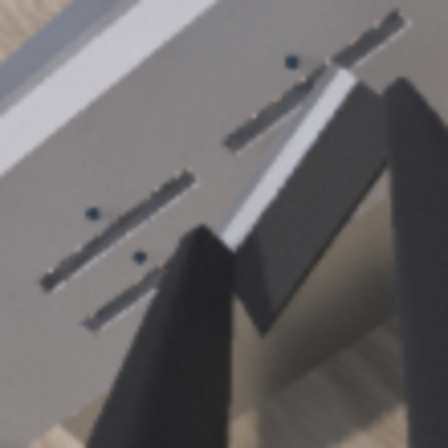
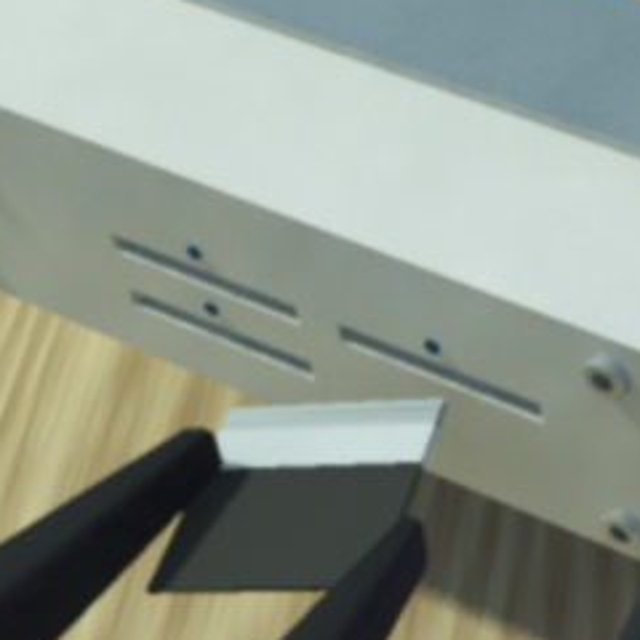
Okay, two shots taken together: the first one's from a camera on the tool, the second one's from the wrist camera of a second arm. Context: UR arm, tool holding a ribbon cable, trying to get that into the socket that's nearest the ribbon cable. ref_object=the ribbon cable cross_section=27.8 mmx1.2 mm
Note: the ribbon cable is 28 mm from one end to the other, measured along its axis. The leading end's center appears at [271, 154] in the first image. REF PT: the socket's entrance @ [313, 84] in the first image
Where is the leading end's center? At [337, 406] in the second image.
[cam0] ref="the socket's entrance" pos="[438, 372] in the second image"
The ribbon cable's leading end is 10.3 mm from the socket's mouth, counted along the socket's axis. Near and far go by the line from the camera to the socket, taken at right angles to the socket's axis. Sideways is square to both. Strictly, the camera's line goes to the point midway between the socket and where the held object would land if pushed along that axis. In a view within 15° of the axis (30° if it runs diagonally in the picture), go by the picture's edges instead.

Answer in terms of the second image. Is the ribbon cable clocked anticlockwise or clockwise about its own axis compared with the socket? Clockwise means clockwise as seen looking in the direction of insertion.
Anticlockwise

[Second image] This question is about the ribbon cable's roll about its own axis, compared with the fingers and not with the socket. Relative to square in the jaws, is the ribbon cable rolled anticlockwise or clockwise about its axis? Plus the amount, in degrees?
11 degrees anticlockwise

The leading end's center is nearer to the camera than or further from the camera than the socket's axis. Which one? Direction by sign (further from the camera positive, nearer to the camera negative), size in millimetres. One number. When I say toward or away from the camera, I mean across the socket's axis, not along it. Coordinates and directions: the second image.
4.5

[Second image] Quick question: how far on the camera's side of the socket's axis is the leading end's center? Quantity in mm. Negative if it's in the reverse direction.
-4.5

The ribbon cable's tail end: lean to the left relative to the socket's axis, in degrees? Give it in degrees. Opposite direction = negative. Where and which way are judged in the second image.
-16

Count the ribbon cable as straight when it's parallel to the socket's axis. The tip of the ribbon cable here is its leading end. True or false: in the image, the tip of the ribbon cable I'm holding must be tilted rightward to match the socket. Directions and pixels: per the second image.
True
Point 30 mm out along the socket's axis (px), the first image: [316, 202]
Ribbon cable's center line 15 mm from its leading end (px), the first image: [303, 191]
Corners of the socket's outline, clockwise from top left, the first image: [223, 141], [396, 11], [408, 25], [235, 153]
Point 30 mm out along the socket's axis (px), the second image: [280, 536]
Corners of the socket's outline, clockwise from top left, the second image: [338, 325], [538, 405], [540, 420], [342, 340]
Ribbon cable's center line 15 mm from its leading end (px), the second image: [297, 500]
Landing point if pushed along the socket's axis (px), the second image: [389, 354]
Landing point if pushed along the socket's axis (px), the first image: [272, 117]
